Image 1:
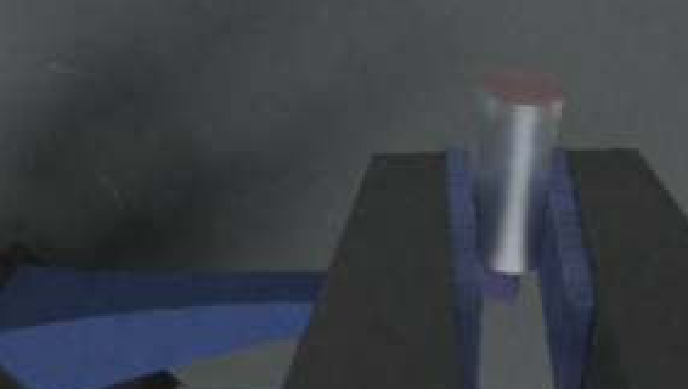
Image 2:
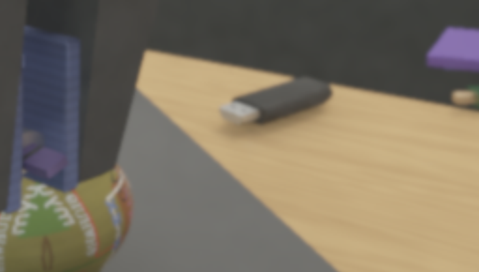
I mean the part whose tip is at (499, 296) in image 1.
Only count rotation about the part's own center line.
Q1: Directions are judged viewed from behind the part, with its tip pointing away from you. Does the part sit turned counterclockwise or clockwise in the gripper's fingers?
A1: Clockwise
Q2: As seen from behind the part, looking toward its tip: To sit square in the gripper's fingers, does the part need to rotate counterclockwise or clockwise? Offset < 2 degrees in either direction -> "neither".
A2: Counterclockwise
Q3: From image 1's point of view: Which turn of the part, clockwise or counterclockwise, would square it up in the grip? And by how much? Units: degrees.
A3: 17 degrees counterclockwise
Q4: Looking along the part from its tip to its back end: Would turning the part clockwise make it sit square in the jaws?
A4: Yes
